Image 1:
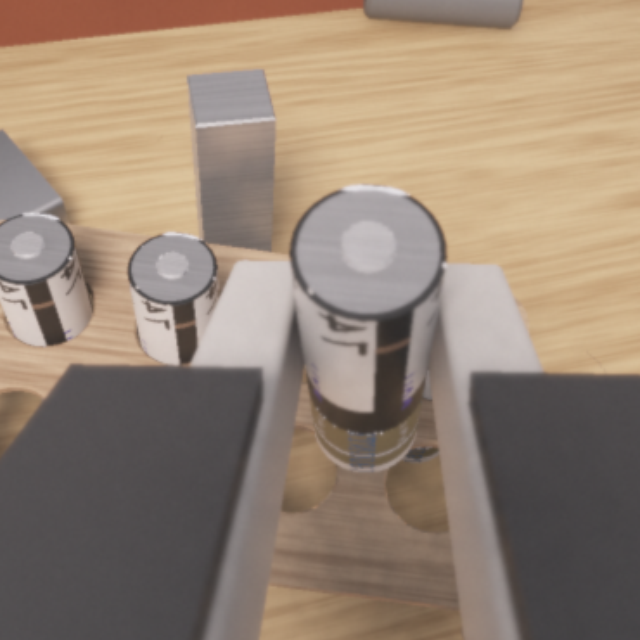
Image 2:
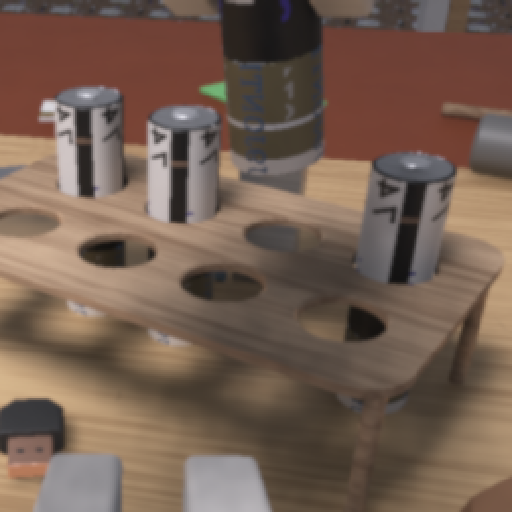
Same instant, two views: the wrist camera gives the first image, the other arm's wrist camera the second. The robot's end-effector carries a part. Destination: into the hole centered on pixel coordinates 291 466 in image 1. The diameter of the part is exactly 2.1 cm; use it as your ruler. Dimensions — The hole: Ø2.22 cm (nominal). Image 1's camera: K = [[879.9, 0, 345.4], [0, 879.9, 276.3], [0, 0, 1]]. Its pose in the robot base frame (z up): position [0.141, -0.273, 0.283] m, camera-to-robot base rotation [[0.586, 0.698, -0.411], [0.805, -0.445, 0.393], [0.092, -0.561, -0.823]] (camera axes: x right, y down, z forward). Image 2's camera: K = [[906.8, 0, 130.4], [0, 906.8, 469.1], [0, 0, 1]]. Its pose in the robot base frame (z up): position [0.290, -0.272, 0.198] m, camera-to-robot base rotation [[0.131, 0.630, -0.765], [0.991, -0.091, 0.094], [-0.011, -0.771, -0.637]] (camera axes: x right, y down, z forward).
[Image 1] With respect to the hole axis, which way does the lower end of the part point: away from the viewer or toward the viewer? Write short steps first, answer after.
Lower end at (365, 422)
50 mm back along its center line: (367, 314)
If it were straight, that would be at (400, 285)
The difference has a component of 32.9 px toward the viewer
At about 5.42 px/mm, that's 32.9 / 5.42 = 6.1 mm
Its upper end leans asin(6.1 / 50) = 7° that way, so its lower end points away from the viewer
Final answer: Away
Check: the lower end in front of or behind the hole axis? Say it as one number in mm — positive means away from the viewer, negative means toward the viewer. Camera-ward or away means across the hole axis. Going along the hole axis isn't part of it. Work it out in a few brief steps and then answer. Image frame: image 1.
Image 1: lower end at (365, 422), hole at (291, 466)
Image 2: lower end at (277, 156), hole at (223, 280)
Let g be the gap along the axis, d the offset away from image 1's camera, and s the offset to the right in image 1
s ≈ 14.3 mm
In image 1 it looks 10.1 mm out along the axis: 0.38 g + 0.92 d - 0.08 s = 10.1
In image 2 it looks 28.3 mm out along the axis: 0.89 g + 0.4 d - 0.24 s = 28.3
Solving: g = 37.0 mm, d = -3.1 mm
Final answer: -3.1
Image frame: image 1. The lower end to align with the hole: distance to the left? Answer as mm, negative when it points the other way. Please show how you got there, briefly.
Lower end at (365, 422), hole at (291, 466)
Gap along the axis ≈ 37.1 mm
Pushed straight in, it lands at (348, 488)
Its miss has a component of 60.0 px to the right
Scale that way ≈ 4.2 px/mm
Offset = 60.0 / 4.2 = 14.3 mm
Final answer: +14.3
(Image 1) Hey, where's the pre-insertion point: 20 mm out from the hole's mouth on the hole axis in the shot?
(294, 431)
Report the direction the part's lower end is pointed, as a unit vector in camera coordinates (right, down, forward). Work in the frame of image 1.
[0.01, 0.47, 0.88]
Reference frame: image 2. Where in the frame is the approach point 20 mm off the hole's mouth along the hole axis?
(227, 208)
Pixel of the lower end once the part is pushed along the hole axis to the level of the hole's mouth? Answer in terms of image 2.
(264, 300)
